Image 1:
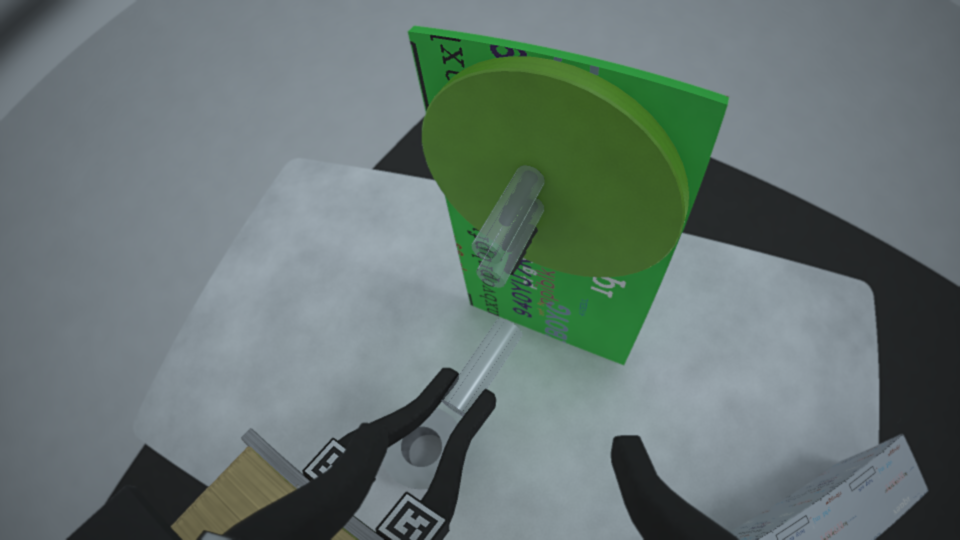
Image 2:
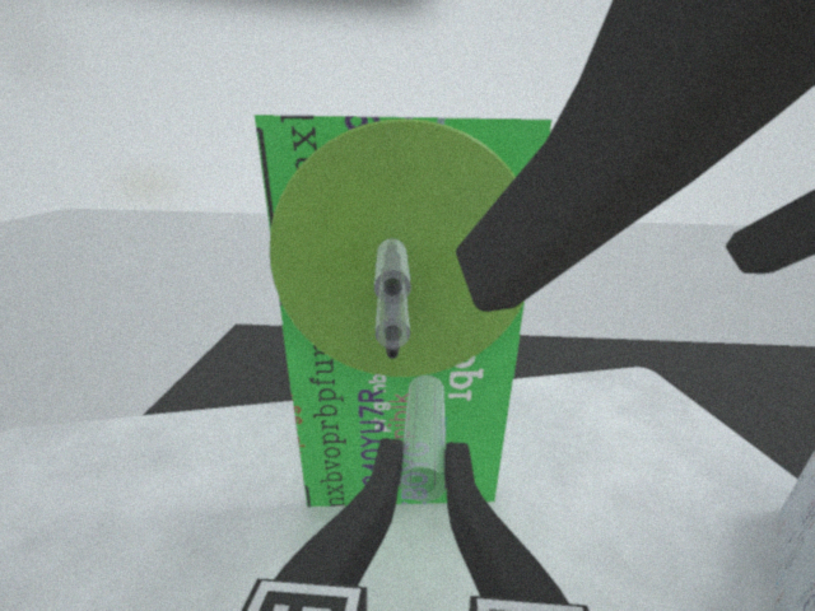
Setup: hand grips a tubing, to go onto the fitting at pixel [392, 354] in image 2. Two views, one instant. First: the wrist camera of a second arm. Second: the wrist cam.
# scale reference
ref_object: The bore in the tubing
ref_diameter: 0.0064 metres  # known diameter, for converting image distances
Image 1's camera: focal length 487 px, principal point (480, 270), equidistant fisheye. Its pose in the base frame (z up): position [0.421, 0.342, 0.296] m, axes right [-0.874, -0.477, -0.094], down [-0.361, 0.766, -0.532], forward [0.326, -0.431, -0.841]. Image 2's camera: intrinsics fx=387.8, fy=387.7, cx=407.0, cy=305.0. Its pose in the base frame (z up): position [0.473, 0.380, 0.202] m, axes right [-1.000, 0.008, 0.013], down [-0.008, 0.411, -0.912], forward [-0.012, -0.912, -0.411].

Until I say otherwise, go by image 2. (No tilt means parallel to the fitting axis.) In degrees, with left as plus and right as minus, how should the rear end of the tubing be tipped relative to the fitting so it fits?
-6°
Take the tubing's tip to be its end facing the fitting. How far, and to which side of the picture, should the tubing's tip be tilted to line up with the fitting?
6° to the left
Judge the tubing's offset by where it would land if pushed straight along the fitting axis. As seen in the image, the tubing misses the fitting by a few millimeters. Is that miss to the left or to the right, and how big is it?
To the right, 11 mm
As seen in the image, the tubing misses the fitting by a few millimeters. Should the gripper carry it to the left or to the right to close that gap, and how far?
To the left, 11 mm
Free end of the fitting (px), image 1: (508, 271)
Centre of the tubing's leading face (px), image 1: (509, 327)
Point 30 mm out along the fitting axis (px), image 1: (476, 330)
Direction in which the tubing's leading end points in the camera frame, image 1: [0.54, -0.74, 0.40]
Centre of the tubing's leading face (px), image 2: (426, 389)
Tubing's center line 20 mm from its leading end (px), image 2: (424, 430)
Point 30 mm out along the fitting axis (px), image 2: (393, 402)
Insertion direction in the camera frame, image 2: [-0.04, -0.41, 0.91]
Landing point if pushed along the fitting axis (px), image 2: (421, 353)
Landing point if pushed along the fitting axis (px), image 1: (533, 280)
